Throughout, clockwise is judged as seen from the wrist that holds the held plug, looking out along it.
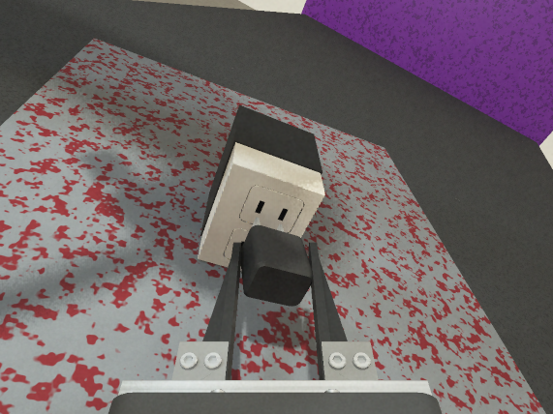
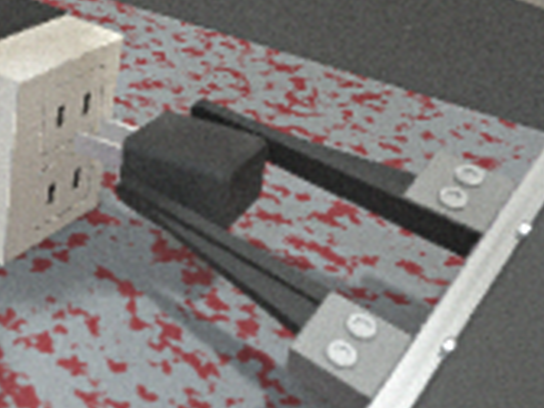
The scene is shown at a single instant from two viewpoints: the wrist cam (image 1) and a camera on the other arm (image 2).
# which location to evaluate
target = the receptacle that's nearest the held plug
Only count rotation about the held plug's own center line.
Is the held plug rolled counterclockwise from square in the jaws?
No

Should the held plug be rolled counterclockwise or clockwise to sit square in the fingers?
Counterclockwise
